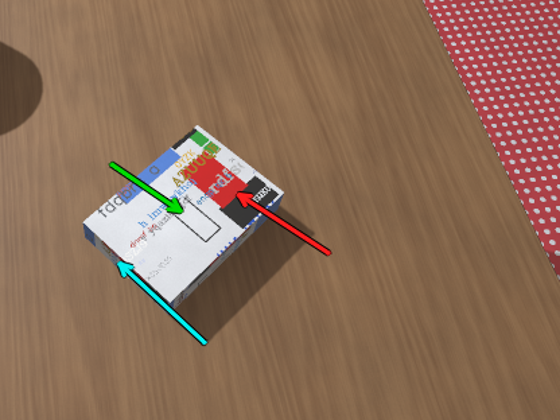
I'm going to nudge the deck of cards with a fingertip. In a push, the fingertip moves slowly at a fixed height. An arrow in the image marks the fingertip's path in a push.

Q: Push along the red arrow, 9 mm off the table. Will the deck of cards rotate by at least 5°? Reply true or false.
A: true
